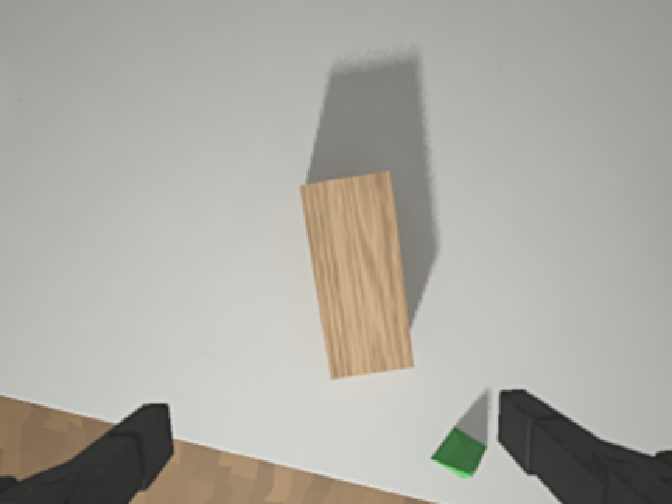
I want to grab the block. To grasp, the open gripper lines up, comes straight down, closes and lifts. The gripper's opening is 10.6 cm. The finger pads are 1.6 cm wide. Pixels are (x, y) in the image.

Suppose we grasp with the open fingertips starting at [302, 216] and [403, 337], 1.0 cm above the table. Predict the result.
A finger hits the block on the way in.
